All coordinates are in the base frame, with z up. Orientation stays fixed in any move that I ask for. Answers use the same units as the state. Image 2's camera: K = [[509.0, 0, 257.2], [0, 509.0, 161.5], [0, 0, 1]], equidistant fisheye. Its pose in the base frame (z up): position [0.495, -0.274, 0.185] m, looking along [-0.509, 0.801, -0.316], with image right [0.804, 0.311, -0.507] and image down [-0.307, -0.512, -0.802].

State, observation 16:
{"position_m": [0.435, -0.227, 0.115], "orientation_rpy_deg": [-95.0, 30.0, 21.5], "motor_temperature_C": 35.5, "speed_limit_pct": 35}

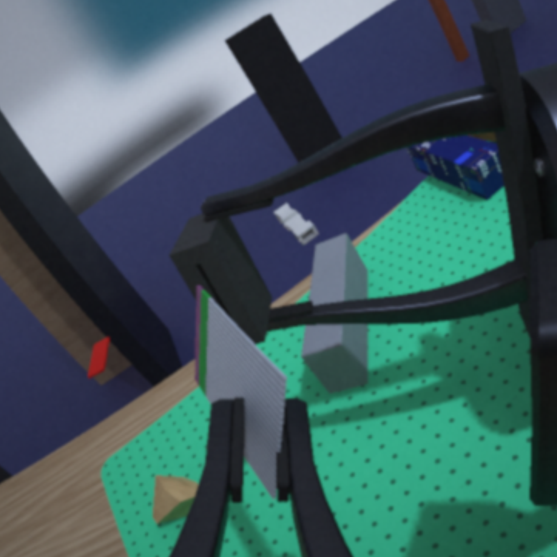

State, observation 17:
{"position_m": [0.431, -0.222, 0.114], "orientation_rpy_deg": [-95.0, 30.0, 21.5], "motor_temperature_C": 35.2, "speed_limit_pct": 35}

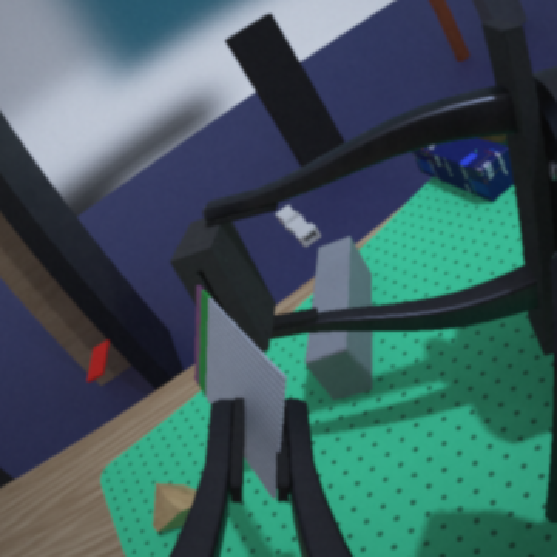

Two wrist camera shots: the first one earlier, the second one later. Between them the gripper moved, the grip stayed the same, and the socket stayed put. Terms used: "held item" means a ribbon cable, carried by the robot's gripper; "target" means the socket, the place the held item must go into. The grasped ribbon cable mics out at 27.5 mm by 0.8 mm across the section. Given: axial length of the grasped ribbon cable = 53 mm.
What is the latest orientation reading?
[-95.0, 30.0, 21.5]

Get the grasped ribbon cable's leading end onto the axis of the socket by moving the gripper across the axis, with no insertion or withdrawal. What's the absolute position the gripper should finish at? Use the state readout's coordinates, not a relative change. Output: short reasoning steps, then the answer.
Now at [0.431, -0.222, 0.114]
Move by [-0.001, -0.001, -0.007]
x: 0.431 - 0.001 = 0.430
y: -0.222 - 0.001 = -0.223
z: 0.114 - 0.007 = 0.107
So: [0.430, -0.223, 0.107]

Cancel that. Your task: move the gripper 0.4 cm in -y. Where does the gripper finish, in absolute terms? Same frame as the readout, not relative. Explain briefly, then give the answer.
Now at [0.431, -0.222, 0.114]
Move by [0.000, -0.004, 0.000]
x: 0.431 + 0.000 = 0.431
y: -0.222 - 0.004 = -0.226
z: 0.114 + 0.000 = 0.114
So: [0.431, -0.226, 0.114]

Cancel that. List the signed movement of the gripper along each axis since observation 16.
[-0.004, 0.005, -0.001]
